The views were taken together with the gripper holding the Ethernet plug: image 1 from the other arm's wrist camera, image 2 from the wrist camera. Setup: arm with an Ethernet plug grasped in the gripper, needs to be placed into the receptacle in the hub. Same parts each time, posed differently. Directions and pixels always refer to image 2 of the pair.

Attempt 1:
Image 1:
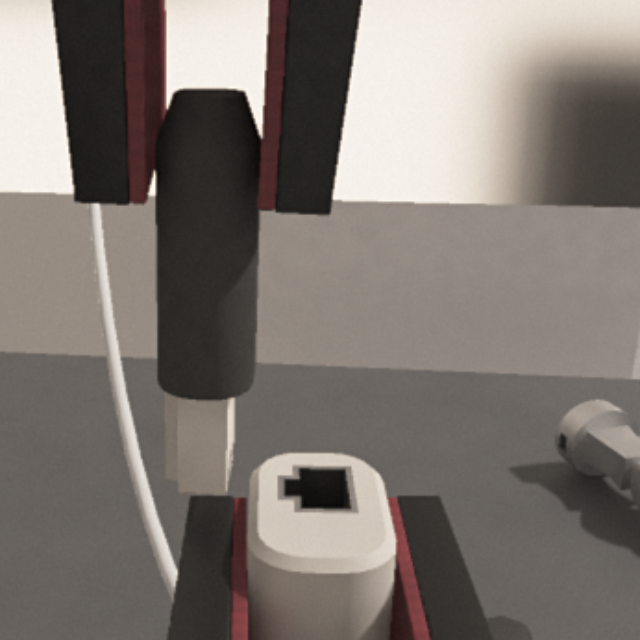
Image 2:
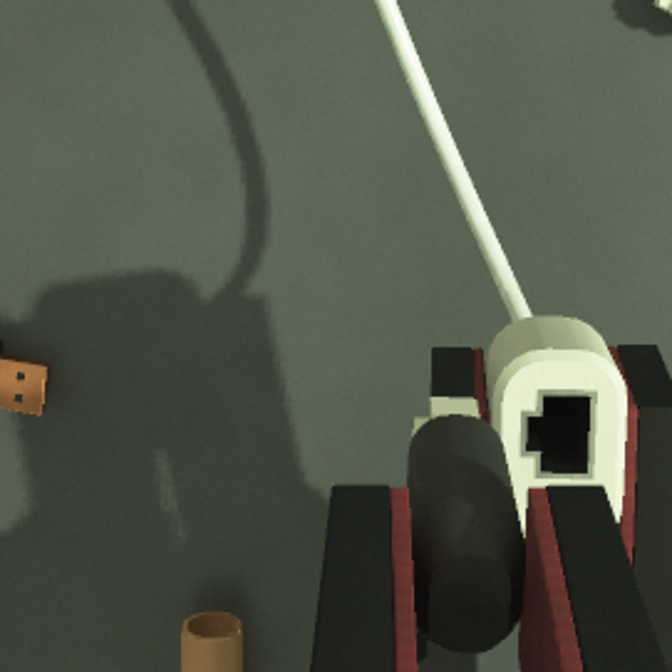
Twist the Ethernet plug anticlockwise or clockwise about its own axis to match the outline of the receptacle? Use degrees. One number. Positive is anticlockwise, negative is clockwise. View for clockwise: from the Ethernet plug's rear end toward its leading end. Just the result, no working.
2
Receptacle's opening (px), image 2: (565, 434)
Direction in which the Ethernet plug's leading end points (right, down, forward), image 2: [0.04, -0.22, 0.97]

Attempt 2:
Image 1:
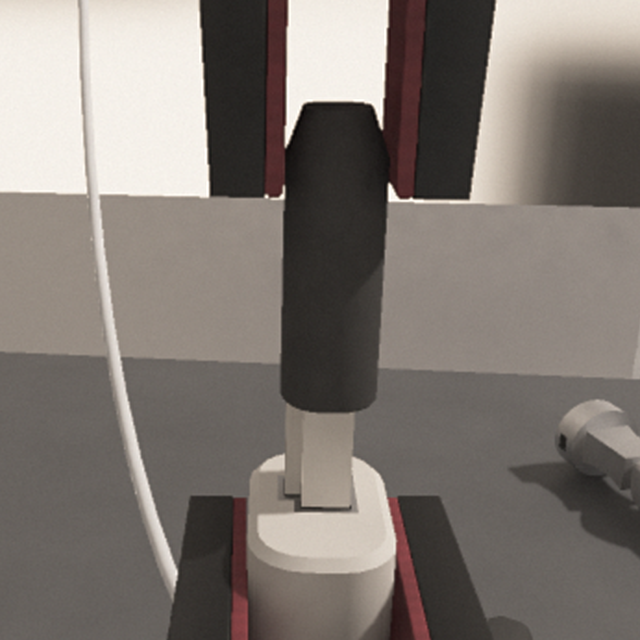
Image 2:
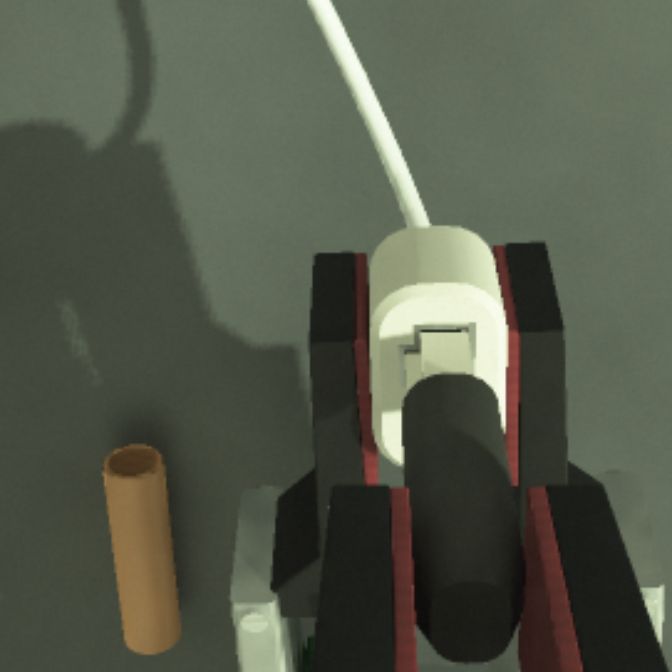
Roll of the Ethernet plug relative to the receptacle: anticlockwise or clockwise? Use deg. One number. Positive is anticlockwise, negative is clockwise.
0
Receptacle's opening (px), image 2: (444, 365)
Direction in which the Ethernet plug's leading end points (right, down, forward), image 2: [0.01, -0.46, 0.89]

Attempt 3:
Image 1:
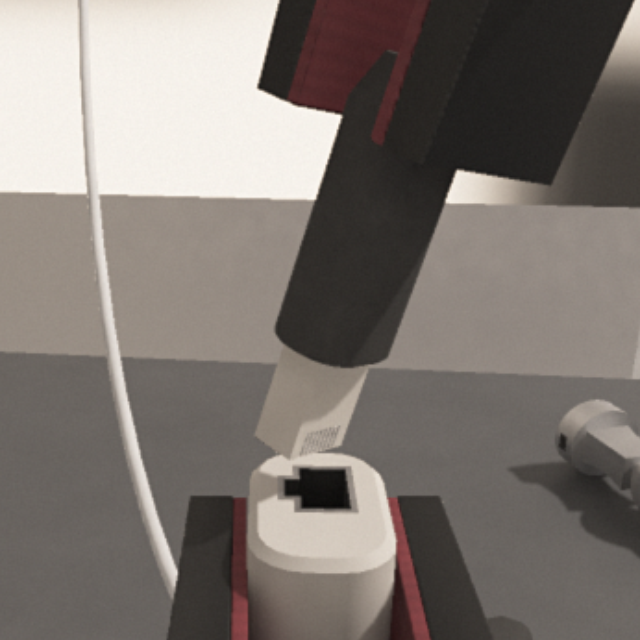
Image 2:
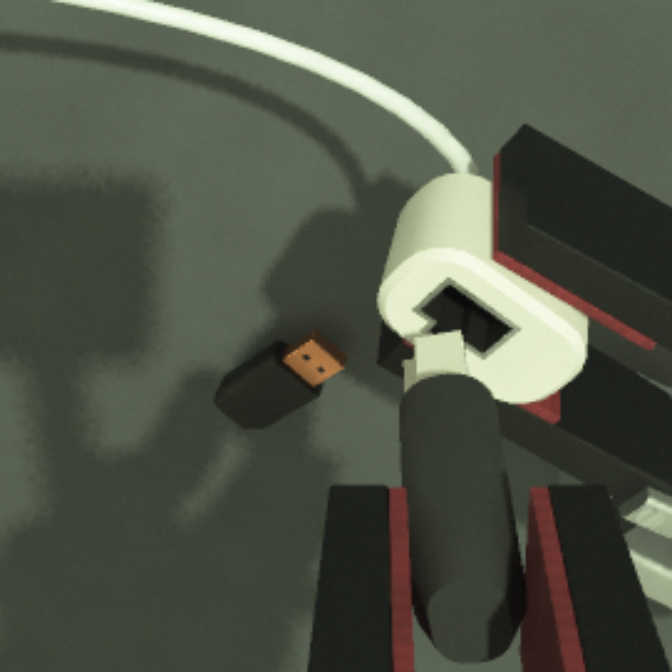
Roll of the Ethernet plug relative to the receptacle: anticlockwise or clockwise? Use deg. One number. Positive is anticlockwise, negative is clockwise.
-42
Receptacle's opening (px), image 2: (466, 319)
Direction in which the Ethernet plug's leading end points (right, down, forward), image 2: [0.01, -0.45, 0.89]

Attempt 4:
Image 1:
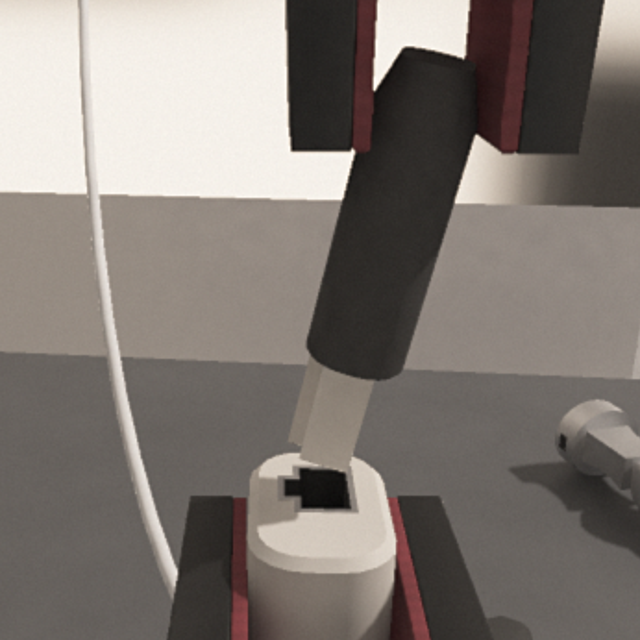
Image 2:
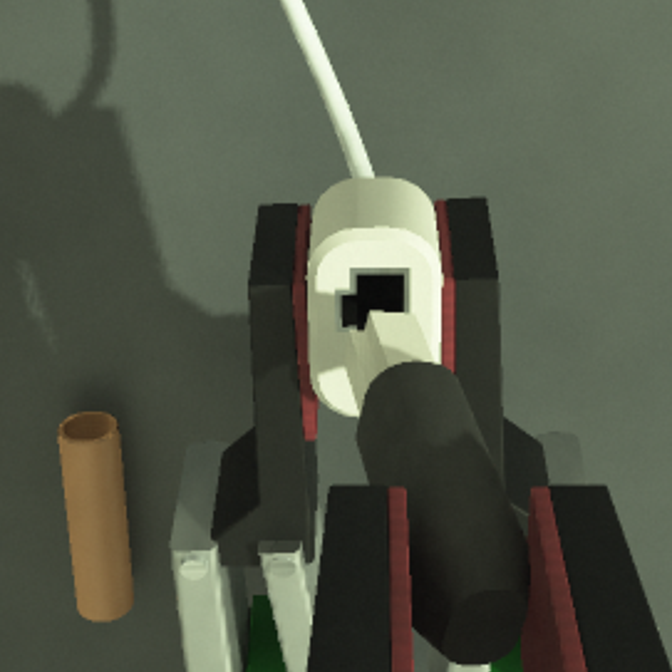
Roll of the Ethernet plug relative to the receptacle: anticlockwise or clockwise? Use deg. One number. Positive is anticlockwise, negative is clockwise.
-11
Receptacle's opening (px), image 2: (380, 310)
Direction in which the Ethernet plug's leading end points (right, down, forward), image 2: [-0.18, -0.53, 0.83]
